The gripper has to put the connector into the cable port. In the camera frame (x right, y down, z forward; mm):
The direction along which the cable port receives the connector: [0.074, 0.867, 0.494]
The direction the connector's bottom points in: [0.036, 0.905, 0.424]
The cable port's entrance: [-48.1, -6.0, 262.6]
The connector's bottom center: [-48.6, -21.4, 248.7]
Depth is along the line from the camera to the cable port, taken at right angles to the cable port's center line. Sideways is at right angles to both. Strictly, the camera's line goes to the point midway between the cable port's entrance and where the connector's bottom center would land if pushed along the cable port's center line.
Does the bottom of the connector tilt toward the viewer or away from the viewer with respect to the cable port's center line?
Toward

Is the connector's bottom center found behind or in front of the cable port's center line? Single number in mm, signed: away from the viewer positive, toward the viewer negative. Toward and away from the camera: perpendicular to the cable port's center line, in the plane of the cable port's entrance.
-5

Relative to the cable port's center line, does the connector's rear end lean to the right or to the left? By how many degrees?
Right, 3°
